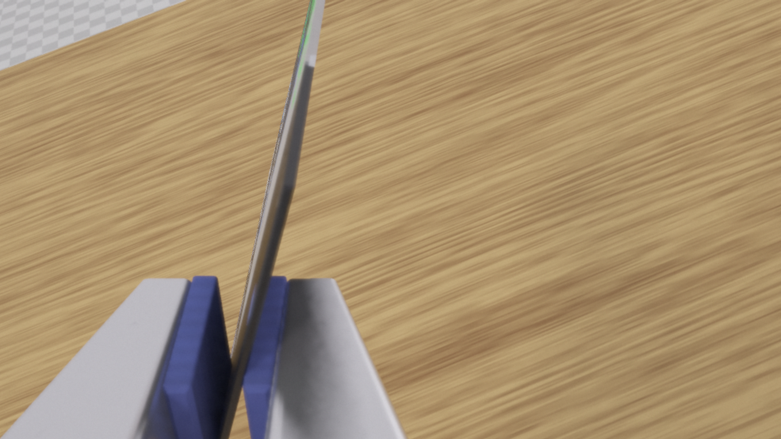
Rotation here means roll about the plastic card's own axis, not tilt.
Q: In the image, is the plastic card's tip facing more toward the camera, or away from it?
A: Away
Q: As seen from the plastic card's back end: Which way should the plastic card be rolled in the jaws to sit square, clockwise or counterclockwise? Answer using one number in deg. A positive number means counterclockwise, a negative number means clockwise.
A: 15.8
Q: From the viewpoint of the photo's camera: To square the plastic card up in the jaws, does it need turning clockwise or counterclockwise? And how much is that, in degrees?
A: 15.8° counterclockwise
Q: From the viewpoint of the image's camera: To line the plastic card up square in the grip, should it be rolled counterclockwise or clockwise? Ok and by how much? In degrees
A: 15.8° counterclockwise
